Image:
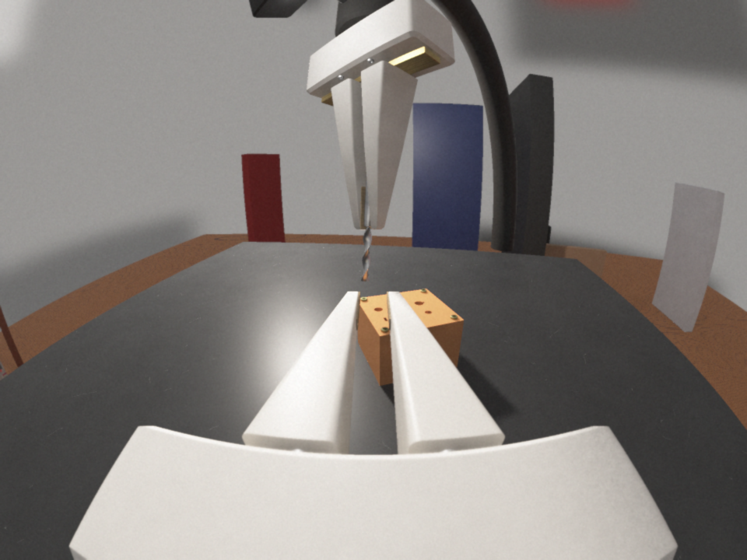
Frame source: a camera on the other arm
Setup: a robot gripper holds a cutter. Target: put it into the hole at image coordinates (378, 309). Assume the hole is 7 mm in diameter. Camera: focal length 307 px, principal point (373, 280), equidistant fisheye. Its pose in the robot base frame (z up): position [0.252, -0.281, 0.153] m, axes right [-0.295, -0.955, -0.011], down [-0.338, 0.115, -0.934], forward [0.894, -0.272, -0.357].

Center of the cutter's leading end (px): (365, 280)
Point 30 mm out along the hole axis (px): (378, 273)
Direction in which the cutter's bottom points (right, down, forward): [-0.06, 0.95, 0.30]
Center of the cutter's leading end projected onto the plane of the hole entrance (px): (366, 309)

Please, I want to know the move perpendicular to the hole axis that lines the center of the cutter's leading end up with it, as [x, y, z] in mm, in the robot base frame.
[-3.2, -9.3, 0.0]

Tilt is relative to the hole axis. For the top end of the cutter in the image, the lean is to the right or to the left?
right

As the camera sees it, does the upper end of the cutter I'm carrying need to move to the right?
No

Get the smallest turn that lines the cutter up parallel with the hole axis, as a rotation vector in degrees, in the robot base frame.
[-5, -2, 0]

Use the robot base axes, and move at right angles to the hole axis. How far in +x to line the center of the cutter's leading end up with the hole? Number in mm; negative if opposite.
-3.2

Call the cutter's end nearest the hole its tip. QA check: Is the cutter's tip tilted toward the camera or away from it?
The tip is tilted 3° toward the camera.

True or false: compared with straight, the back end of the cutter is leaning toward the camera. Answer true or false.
false

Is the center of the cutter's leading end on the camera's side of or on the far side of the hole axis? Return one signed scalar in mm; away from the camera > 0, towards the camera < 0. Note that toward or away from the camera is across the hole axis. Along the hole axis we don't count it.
0.4

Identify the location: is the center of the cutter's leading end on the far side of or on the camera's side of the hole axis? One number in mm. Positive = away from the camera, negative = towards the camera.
0.4
